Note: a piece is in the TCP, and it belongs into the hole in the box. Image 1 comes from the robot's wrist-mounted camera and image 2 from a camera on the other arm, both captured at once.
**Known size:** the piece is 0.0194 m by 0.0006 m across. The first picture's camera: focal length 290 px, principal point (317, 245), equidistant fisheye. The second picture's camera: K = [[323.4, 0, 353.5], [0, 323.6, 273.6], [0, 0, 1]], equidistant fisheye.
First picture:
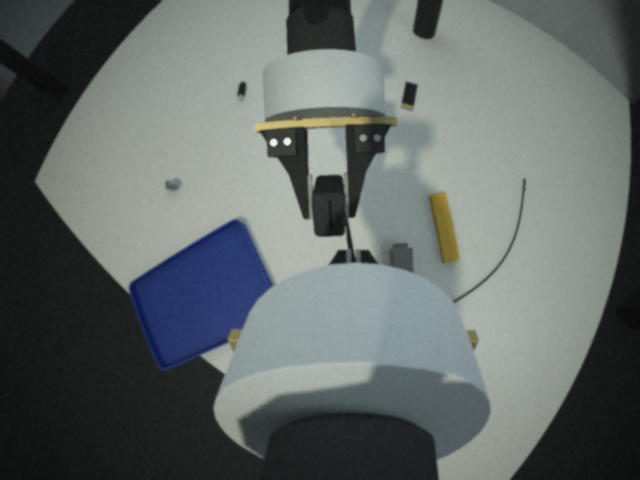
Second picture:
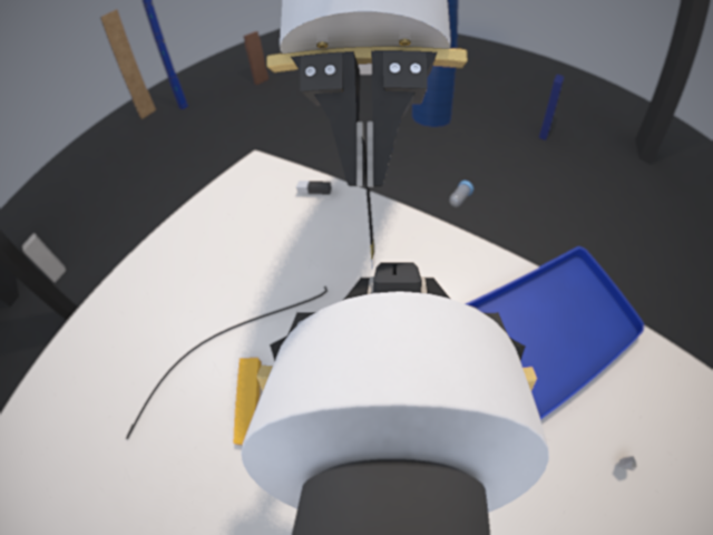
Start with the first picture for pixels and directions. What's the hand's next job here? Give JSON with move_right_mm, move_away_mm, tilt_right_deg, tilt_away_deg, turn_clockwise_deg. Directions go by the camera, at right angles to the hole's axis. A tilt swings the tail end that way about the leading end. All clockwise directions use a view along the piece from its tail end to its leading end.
{"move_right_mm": -9.3, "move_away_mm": -4.3, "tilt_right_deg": -3, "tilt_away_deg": -2, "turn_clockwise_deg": 0}
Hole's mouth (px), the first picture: (330, 216)
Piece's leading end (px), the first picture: (346, 223)
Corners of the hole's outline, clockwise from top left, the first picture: (328, 200), (331, 200), (332, 231), (330, 231)
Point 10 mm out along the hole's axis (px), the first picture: (330, 223)
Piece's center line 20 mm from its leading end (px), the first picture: (349, 240)
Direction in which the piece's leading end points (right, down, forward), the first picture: [0.00, -0.54, 0.84]
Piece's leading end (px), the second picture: (373, 264)
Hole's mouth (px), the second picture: (394, 268)
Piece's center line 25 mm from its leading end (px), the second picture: (369, 208)
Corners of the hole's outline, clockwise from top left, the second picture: (392, 263), (396, 263), (396, 275), (392, 275)
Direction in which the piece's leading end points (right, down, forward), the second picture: [0.09, 0.97, 0.23]
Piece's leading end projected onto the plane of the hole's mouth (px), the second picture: (373, 266)
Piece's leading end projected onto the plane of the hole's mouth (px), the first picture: (346, 222)
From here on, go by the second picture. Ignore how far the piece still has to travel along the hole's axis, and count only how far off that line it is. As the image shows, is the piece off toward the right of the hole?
No
